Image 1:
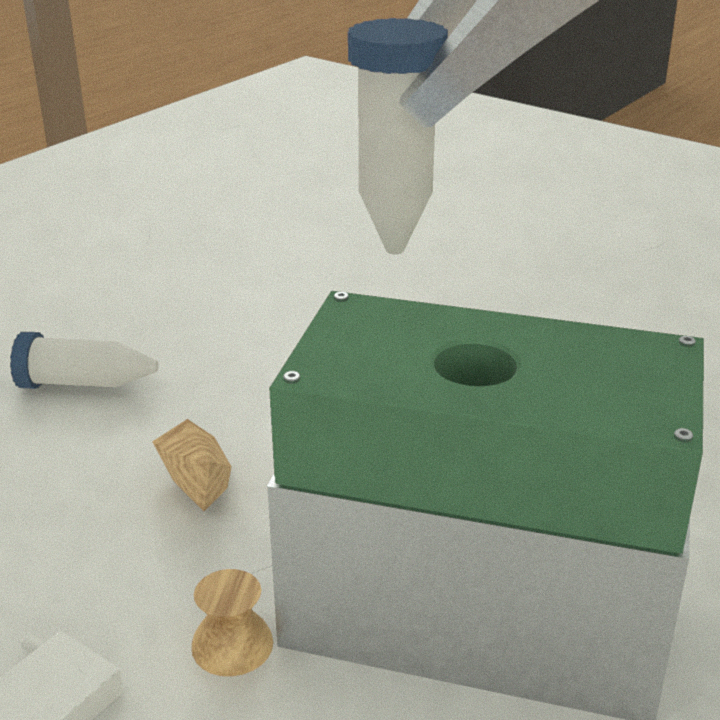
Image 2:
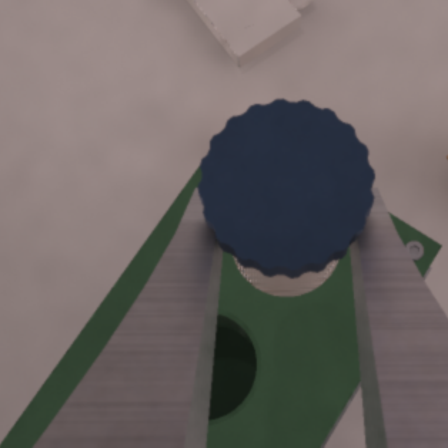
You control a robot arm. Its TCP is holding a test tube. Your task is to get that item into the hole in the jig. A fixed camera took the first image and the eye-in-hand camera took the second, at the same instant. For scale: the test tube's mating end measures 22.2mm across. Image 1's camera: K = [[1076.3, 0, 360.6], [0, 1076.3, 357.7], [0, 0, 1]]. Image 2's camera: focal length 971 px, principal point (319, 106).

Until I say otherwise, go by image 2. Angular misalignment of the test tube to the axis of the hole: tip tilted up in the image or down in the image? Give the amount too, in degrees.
0°
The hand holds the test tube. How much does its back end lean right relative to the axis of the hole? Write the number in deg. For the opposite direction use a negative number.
0
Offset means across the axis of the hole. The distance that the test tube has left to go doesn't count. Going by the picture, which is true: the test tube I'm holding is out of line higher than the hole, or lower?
higher
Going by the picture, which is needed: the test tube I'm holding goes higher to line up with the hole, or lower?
lower
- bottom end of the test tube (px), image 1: (394, 250)
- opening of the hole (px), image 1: (475, 361)
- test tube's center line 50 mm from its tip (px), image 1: (397, 91)
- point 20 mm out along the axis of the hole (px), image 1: (478, 305)
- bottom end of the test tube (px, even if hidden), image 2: (286, 259)
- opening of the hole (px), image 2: (203, 365)
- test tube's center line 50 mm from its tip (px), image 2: (286, 207)
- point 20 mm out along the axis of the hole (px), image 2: (196, 358)
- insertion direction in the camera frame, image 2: [-0.03, 0.33, 0.94]
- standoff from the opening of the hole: 32.3 mm
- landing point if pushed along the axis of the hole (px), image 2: (286, 282)
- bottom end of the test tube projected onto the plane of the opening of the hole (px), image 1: (393, 340)
